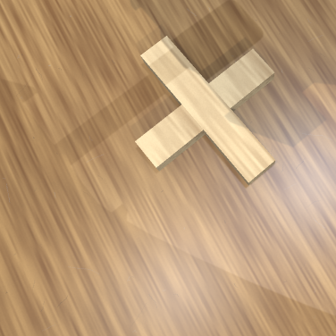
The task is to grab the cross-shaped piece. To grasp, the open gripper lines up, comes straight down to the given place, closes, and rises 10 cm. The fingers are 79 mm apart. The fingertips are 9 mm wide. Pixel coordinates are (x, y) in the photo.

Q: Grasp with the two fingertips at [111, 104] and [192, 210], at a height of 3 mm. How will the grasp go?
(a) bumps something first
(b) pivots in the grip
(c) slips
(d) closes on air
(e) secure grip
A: e
